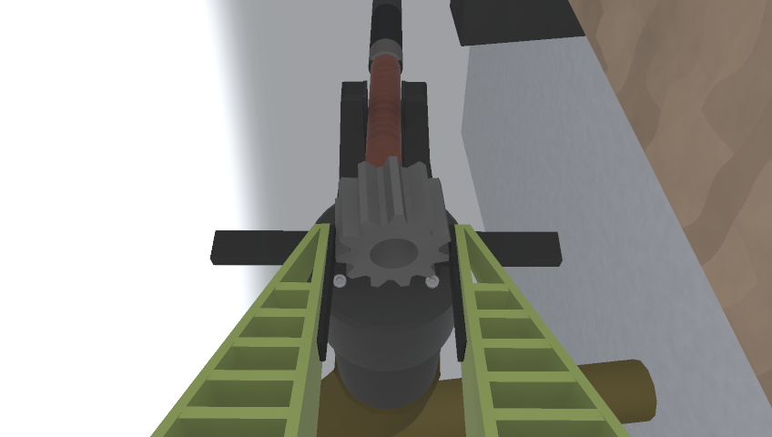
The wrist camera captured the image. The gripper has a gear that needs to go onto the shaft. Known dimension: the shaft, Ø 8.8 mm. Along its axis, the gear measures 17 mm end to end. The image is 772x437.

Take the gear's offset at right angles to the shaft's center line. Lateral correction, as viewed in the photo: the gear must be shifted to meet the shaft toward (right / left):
Left
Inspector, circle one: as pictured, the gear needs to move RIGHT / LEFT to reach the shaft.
Left
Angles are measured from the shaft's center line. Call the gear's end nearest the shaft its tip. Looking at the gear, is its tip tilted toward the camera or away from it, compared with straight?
toward
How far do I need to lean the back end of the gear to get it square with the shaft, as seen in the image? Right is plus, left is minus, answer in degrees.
-4.4°
